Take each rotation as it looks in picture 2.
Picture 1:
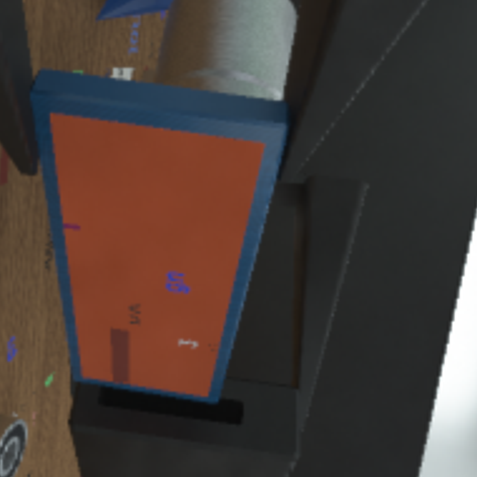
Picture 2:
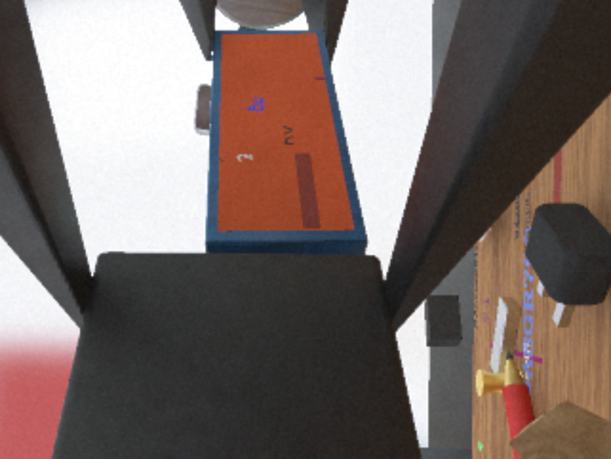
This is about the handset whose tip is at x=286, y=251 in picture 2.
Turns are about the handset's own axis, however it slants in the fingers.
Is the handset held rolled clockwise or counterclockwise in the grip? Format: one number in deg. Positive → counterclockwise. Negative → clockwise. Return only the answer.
8
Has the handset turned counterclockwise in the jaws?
Yes
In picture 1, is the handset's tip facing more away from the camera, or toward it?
Away
